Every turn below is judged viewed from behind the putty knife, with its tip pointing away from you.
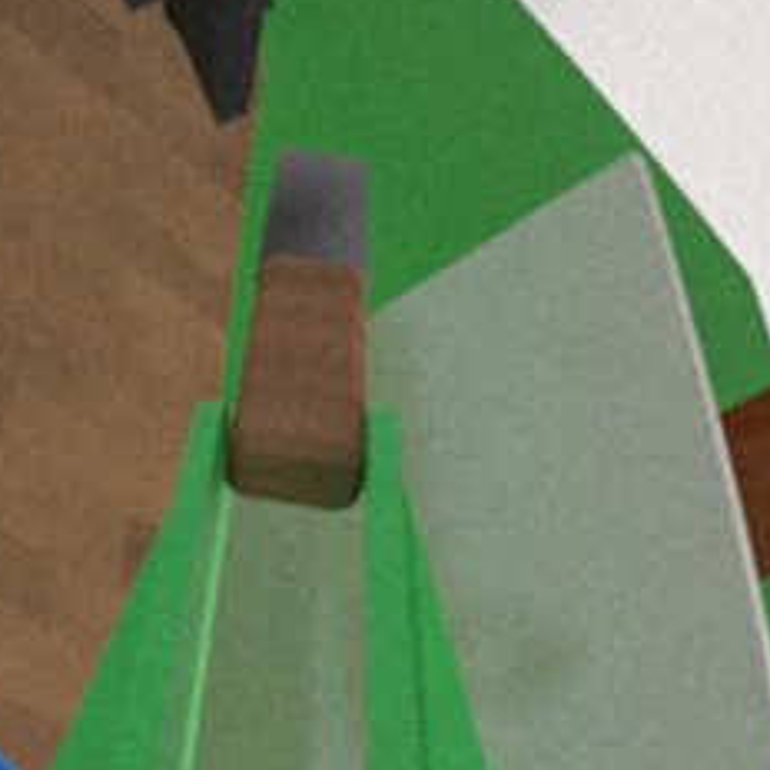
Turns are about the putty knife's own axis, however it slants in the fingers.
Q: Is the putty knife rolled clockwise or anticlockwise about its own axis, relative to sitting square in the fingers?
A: Clockwise
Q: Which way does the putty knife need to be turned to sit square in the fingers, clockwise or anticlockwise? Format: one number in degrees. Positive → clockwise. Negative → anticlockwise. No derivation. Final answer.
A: -9
